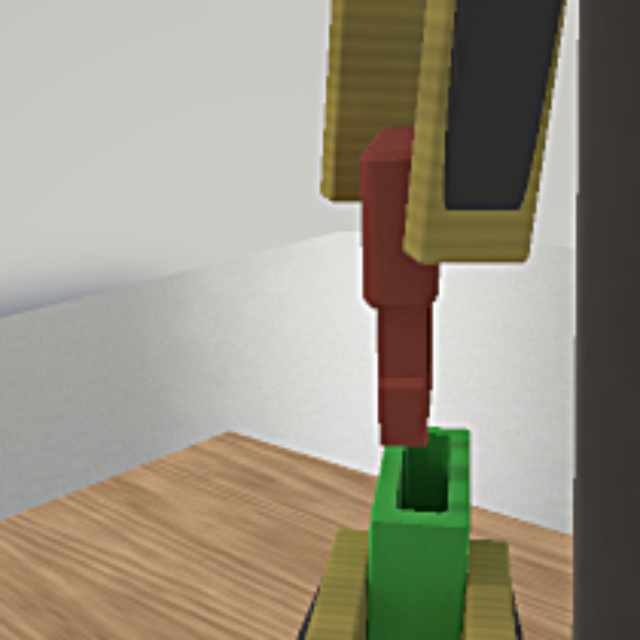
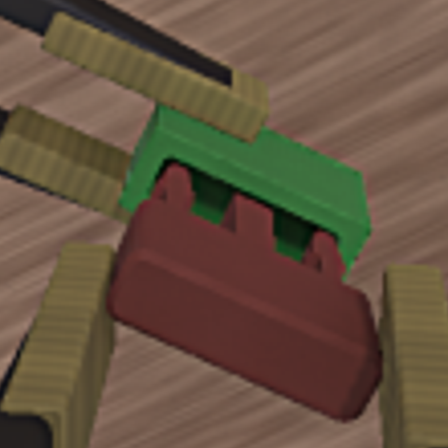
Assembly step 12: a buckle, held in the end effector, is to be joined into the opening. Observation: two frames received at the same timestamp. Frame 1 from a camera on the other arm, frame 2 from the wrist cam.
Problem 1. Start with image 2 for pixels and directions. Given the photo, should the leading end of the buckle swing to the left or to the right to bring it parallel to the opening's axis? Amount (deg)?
right, 1 deg

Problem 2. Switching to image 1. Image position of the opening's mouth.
(425, 469)

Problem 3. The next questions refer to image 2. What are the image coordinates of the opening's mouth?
(244, 216)

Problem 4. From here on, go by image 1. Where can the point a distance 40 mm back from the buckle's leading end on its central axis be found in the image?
(404, 141)

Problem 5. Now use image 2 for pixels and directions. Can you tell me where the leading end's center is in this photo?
(242, 220)

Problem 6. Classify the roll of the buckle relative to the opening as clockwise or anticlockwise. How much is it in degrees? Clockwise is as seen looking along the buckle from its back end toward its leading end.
0 deg

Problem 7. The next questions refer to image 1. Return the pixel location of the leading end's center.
(407, 413)

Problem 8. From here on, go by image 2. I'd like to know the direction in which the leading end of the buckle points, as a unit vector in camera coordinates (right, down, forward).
[0.09, -0.29, 0.95]

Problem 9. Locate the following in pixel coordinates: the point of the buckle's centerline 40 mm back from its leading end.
(245, 338)

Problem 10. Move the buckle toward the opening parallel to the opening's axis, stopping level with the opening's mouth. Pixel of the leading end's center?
(244, 195)

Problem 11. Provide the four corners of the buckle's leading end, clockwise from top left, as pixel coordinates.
(171, 162), (335, 237), (313, 277), (151, 203)

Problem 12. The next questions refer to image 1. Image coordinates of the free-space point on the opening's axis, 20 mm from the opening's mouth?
(431, 348)

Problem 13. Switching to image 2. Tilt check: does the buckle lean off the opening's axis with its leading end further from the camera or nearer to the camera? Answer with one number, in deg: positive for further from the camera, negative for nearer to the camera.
+3

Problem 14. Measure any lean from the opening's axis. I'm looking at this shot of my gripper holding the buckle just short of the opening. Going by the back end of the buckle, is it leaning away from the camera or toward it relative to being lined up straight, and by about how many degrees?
Toward the camera, 3°

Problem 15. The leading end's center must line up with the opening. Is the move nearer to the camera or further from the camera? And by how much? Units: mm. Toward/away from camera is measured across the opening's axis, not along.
further, 3 mm

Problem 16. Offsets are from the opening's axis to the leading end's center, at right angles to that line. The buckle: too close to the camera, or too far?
Too close

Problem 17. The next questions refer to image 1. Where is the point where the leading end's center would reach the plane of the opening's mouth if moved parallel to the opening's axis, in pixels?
(404, 471)

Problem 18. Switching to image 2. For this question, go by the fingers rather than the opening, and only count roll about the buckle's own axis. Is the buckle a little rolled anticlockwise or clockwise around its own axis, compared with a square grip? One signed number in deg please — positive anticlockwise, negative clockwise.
-23
